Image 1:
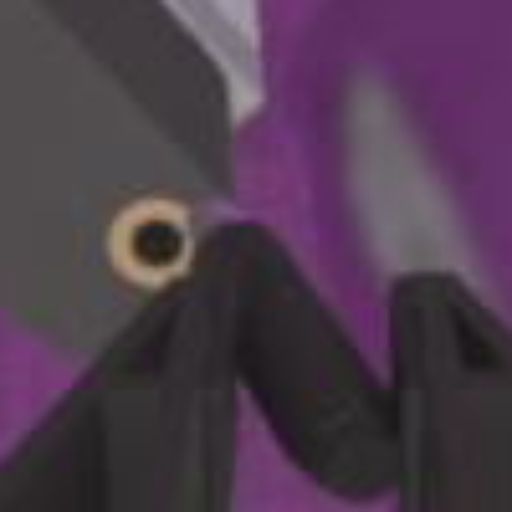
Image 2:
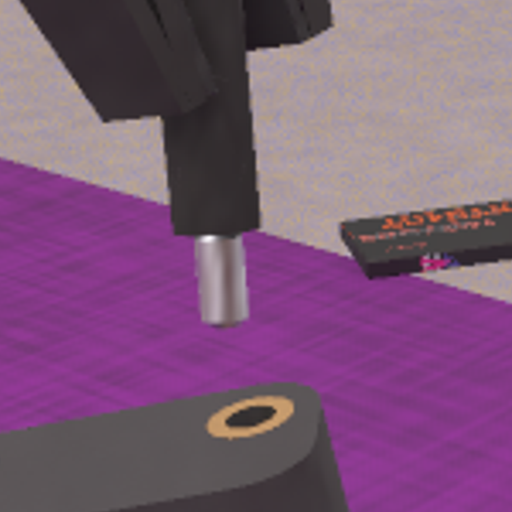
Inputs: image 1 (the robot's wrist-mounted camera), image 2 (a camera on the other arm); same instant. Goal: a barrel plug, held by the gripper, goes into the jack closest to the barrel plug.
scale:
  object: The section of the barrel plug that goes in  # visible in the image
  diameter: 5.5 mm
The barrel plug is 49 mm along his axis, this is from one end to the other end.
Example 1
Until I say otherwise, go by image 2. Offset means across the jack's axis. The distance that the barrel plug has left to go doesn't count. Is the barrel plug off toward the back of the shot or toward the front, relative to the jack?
Toward the back
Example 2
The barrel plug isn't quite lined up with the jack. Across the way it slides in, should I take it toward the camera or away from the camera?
toward
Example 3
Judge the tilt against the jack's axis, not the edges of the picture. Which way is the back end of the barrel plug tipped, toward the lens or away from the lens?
Away from the lens
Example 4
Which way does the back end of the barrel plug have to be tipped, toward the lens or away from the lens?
Toward the lens
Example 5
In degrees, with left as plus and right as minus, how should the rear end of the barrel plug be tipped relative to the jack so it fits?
+10°
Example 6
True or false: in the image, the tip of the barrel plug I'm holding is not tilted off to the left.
False
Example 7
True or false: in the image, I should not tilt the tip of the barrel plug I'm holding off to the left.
True
